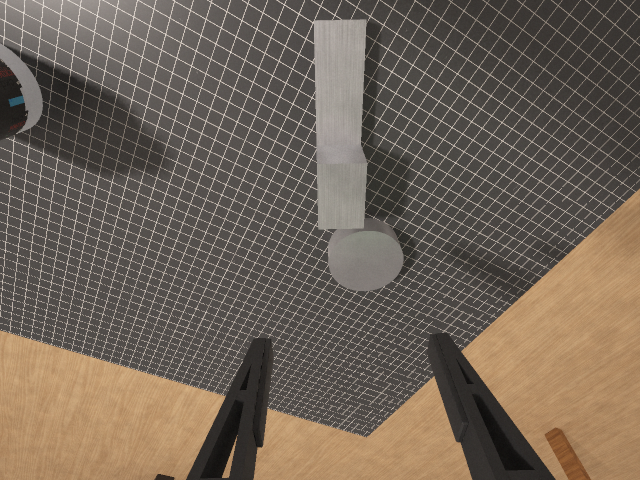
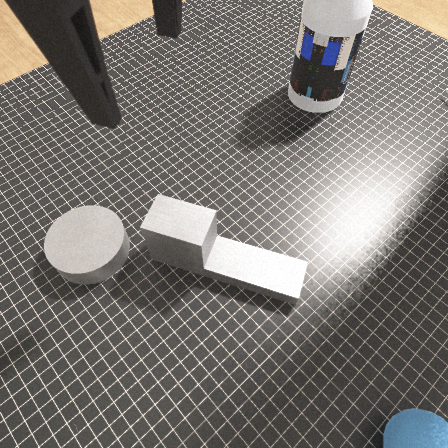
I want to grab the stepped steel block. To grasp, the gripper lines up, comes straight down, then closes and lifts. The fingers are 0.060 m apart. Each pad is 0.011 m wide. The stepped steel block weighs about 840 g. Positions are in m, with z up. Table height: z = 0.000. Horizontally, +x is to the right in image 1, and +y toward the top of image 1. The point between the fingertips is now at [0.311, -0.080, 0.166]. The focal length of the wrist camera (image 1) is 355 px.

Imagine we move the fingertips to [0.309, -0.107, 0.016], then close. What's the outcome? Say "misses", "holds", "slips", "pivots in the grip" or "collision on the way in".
misses

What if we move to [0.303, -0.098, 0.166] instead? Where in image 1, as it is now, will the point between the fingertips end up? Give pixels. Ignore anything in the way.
[328, 374]

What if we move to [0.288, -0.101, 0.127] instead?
[296, 312]

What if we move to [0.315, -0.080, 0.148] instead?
[355, 311]

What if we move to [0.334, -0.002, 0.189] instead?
[481, 177]
